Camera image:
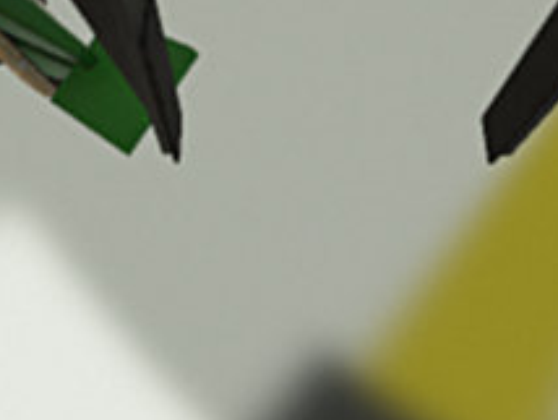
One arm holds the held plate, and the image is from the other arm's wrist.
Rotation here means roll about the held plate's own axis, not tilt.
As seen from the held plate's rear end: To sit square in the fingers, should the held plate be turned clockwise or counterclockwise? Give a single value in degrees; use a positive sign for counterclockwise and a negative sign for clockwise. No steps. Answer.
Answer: 8.6
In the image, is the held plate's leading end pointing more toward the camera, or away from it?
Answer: toward
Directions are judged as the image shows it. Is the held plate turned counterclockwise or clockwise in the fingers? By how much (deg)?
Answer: counterclockwise, 8.6°
